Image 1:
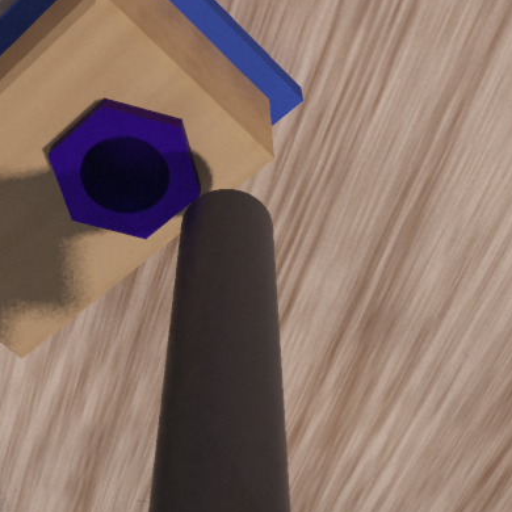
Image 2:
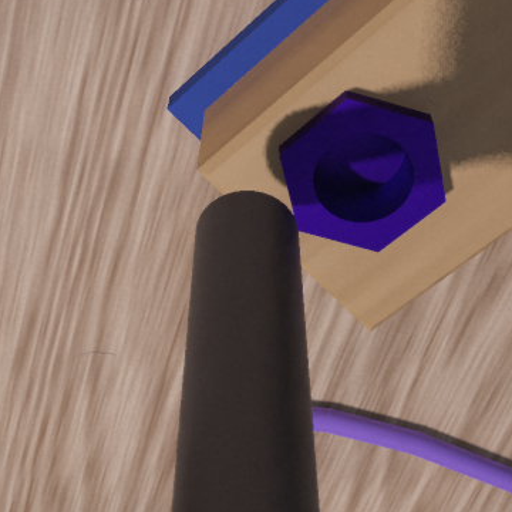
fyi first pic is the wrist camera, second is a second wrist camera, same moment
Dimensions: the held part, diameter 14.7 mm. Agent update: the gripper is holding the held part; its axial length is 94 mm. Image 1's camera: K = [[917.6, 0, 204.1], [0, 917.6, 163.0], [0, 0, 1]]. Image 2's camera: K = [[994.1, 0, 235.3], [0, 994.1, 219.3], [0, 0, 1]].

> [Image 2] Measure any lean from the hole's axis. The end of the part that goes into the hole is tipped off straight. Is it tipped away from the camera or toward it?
toward

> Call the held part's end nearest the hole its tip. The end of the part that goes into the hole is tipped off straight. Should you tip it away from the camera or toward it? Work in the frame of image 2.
away

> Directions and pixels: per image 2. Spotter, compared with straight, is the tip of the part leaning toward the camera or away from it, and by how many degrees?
Toward the camera, 2.8°

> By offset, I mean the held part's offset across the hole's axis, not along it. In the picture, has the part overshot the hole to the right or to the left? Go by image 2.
It has overshot to the left.

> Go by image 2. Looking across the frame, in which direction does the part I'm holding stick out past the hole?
To the left.
